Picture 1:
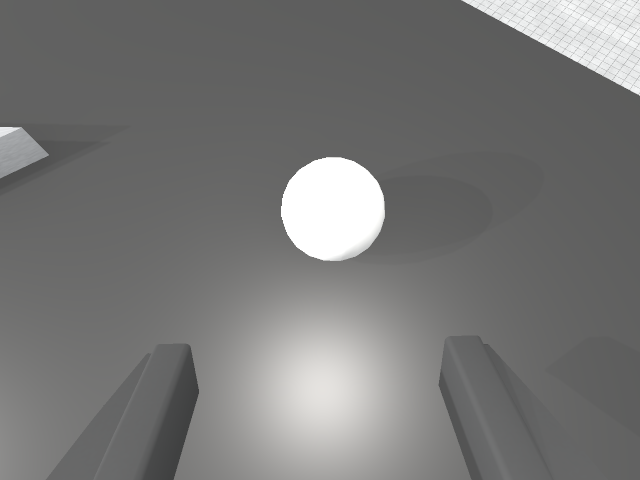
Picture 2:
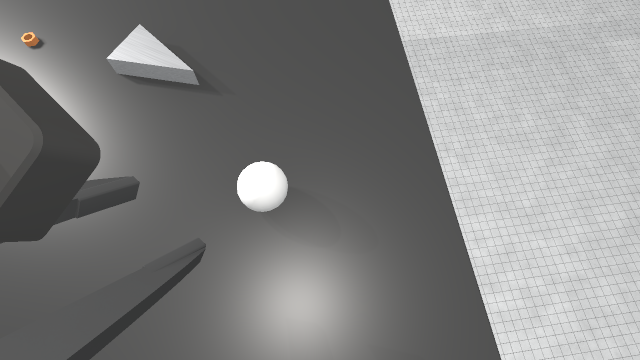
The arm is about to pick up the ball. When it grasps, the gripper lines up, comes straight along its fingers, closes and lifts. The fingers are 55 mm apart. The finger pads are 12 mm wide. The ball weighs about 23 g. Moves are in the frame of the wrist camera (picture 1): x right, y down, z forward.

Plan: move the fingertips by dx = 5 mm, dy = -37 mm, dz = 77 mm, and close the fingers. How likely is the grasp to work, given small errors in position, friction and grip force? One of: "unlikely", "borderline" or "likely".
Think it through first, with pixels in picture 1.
Open fingertips: (261, 218) and (399, 214)
Their height above the table: 25 mm
Way in: clear.
The fingers overlap it by 15 mm from their tips.
Width at the pads: 39 mm
Once gripped, the pads press on it about 20° from head-on.
Weight: about 23 g
Center of mass: (333, 209)
The pads can hold that.
Answer: likely

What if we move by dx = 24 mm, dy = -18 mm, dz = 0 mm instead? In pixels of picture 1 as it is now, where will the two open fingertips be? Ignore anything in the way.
(304, 288) and (549, 281)
